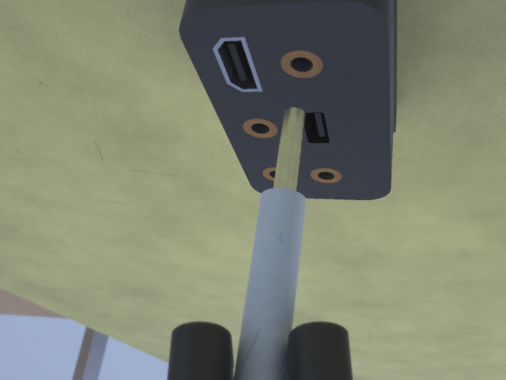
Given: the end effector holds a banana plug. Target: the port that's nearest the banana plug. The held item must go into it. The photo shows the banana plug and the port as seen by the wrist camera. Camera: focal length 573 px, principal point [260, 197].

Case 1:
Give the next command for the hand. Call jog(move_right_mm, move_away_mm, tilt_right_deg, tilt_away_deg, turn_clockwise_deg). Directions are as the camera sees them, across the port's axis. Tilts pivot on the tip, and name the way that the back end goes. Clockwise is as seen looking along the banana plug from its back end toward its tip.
jog(0.1, -0.1, 0, 0, 0)
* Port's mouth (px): [301, 64]
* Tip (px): [295, 110]
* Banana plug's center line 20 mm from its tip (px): [282, 209]
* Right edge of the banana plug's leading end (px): [302, 111]
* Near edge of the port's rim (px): [302, 57]
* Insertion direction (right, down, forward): [0.13, -0.90, 0.42]
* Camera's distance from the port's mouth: 11.3 cm
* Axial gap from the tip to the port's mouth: 10.6 mm
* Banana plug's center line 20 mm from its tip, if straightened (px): [282, 209]
